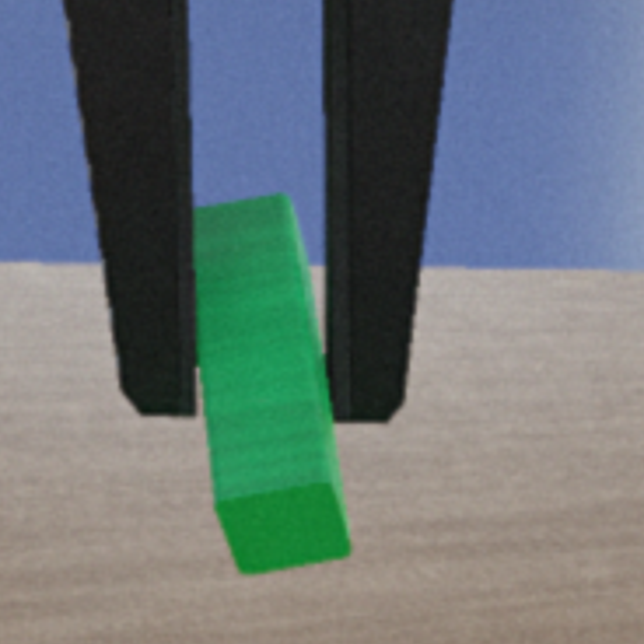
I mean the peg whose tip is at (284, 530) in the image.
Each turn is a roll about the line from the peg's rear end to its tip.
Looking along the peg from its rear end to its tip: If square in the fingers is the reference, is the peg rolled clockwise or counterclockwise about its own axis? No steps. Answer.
Clockwise
